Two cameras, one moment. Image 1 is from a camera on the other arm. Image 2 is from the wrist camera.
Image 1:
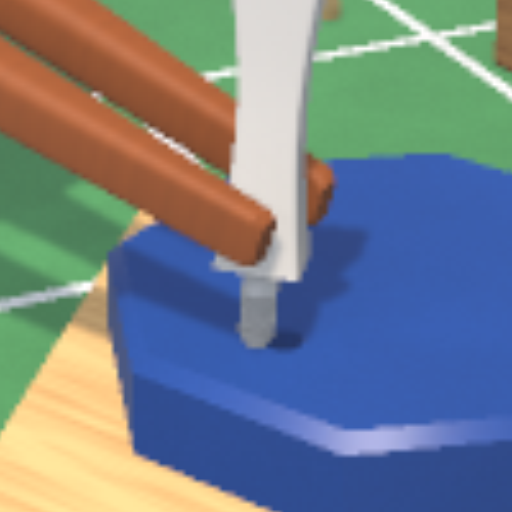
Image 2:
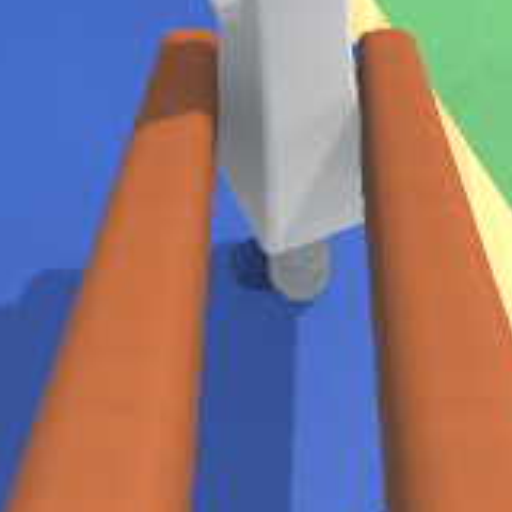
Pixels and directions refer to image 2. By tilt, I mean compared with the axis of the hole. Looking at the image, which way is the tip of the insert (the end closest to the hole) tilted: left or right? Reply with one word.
right

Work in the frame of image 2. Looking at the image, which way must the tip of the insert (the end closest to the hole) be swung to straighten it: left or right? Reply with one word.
left

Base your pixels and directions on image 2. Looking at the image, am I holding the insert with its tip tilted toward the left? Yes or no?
No

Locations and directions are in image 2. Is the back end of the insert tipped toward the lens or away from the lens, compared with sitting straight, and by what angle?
Away from the lens, 2.0°

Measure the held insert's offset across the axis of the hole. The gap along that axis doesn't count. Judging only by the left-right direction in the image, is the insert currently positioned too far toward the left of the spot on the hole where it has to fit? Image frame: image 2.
No

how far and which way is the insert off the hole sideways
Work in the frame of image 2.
2.5 mm right

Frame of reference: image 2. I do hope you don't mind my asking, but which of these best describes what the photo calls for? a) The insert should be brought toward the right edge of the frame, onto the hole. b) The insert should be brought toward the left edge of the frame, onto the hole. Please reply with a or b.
b

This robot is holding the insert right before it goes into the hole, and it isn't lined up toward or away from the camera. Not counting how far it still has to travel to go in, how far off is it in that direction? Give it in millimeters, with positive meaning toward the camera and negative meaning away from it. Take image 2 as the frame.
+1.9 mm
